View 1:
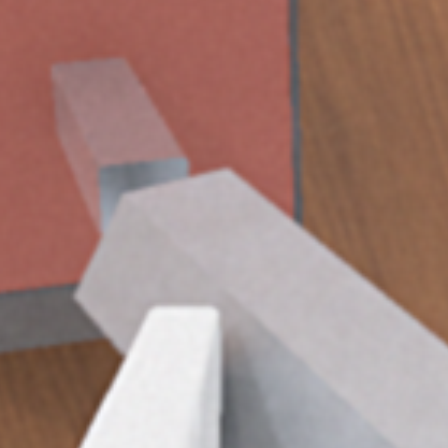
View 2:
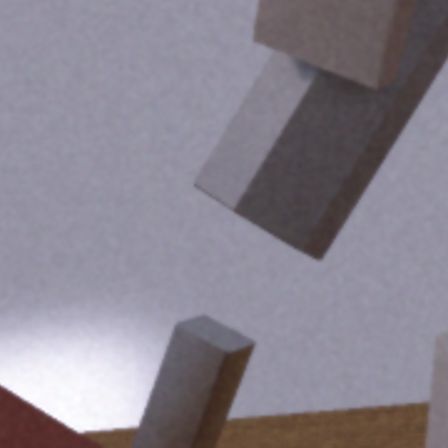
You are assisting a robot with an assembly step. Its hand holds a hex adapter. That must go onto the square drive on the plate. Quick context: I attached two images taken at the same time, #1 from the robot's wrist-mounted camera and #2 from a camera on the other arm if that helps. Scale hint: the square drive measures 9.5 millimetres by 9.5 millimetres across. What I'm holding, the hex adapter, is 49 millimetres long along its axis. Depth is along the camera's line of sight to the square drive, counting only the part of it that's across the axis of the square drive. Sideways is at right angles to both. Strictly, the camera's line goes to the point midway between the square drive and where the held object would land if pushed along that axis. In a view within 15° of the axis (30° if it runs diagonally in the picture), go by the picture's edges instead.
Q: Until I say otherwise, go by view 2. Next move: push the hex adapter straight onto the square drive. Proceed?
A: Not yet. Swing the hex adapter's tail end 11 degrees to the left and 12 degrees toward the viewer, pivoting on its leading end. Roll it 29 degrees anticlockwise, as seen from its tail end. Then slide it straight on.
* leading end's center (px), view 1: (177,266)
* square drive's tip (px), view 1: (145,203)
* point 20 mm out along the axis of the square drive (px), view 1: (182,277)
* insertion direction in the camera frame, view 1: [-0.30, -0.34, 0.89]
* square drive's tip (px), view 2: (216,333)
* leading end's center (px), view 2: (256,223)
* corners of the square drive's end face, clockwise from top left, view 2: (173,323), (204,314), (257,342), (228,353)
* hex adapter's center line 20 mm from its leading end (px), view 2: (331,101)
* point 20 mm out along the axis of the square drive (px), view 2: (262,207)
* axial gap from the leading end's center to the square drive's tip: 18 mm
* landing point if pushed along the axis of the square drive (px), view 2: (216,333)
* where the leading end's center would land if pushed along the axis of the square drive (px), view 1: (145,203)
